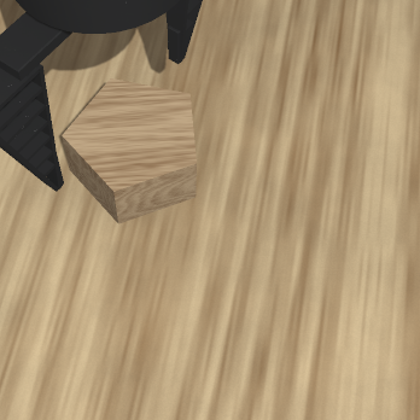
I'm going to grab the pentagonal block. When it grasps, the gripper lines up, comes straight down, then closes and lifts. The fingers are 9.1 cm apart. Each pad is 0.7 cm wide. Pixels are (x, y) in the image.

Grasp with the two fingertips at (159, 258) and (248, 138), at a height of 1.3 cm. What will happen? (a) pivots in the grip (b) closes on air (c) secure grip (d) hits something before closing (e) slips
b
